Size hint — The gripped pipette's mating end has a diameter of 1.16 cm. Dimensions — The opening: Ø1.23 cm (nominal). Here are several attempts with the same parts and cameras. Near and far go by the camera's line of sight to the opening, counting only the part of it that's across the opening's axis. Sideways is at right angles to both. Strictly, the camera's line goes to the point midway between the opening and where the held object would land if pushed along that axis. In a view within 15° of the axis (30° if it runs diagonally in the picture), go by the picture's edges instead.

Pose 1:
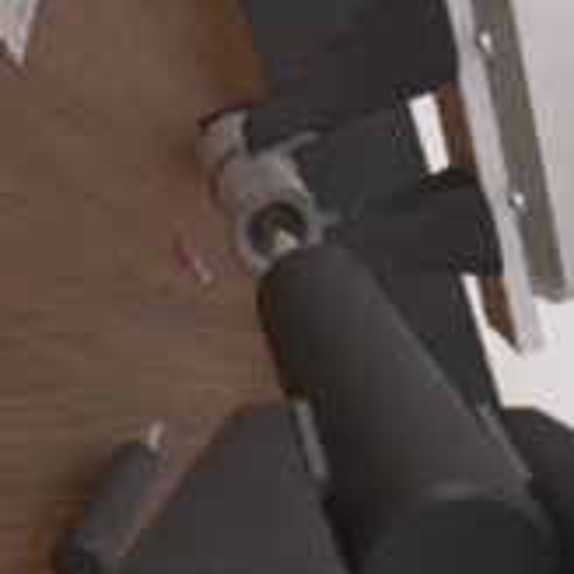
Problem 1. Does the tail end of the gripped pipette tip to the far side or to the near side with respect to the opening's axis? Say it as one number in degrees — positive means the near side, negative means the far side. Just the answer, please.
0

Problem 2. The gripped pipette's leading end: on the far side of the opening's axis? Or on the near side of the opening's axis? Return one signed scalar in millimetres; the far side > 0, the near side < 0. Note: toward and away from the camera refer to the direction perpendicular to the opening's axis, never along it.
0.0

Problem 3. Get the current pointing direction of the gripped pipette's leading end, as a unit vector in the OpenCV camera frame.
[0.01, -0.44, 0.90]

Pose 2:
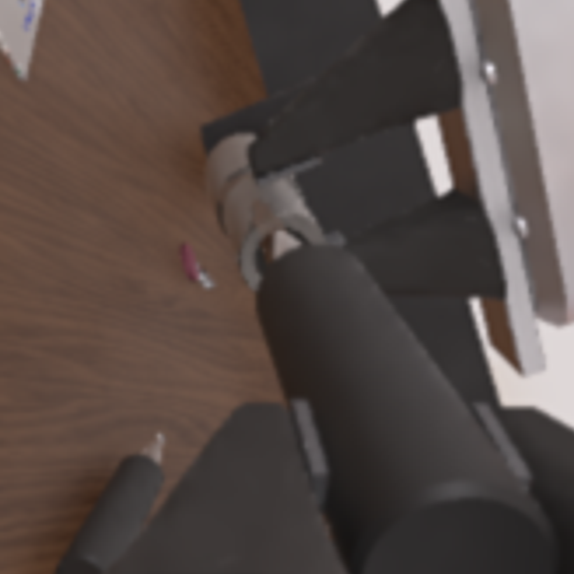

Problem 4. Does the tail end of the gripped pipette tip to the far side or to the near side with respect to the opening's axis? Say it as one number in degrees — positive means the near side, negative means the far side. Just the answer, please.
0

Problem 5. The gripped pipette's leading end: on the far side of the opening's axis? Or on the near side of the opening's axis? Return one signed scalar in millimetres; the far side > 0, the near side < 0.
-5.5

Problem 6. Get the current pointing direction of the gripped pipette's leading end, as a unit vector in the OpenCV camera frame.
[0.01, -0.44, 0.90]

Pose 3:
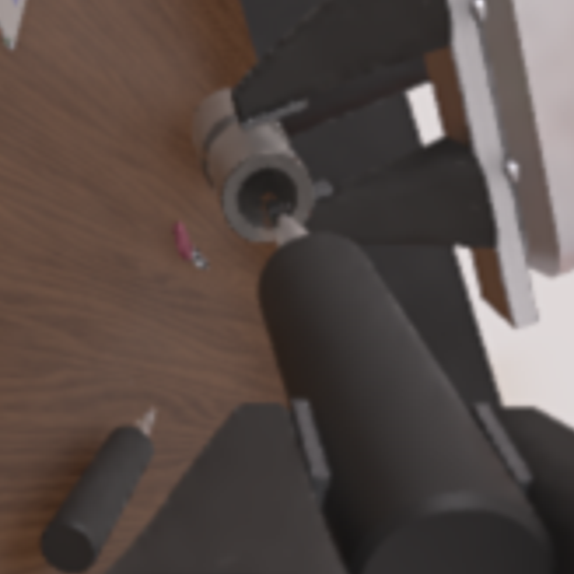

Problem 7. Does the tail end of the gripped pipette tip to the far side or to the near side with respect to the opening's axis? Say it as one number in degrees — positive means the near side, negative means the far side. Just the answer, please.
-2

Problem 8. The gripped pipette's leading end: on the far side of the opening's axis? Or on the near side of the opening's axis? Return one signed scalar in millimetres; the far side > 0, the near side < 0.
4.7

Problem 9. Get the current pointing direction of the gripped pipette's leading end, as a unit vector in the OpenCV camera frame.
[0.02, -0.47, 0.88]

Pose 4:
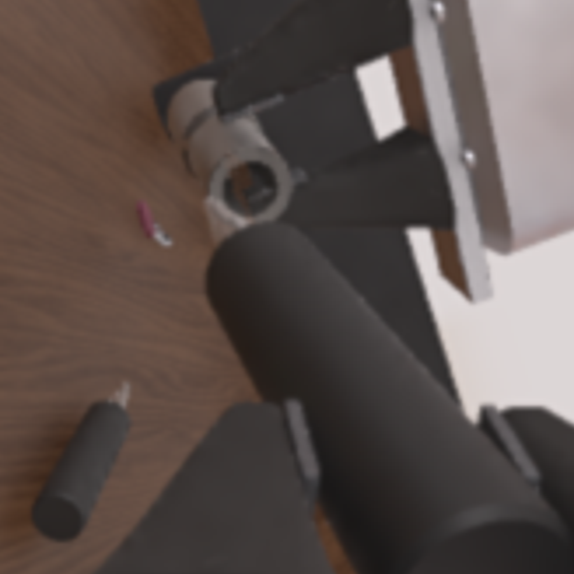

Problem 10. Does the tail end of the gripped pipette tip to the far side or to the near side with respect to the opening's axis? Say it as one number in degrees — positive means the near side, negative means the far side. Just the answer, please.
-5

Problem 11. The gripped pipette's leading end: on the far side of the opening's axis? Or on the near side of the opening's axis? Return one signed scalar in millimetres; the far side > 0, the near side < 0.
-8.2

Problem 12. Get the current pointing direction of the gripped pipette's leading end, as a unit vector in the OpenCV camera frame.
[-0.14, -0.50, 0.86]

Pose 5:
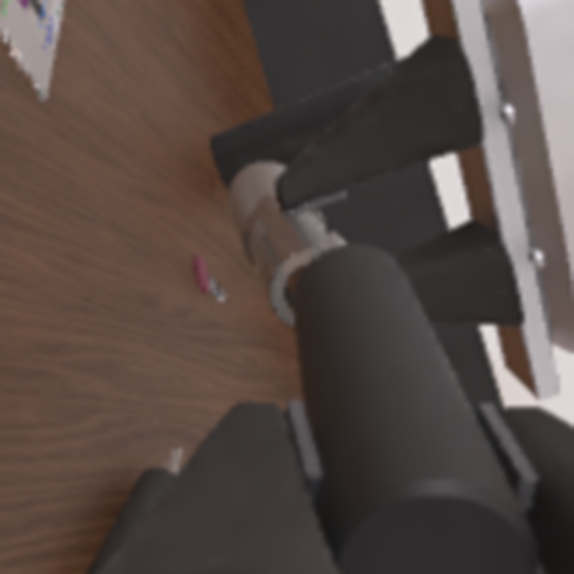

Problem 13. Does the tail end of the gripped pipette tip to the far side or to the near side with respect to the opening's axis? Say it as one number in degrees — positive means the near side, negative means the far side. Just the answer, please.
4

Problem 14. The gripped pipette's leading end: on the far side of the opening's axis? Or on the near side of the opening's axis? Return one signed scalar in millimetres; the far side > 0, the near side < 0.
-11.0

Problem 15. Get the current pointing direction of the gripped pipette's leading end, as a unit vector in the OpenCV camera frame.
[0.12, -0.43, 0.89]
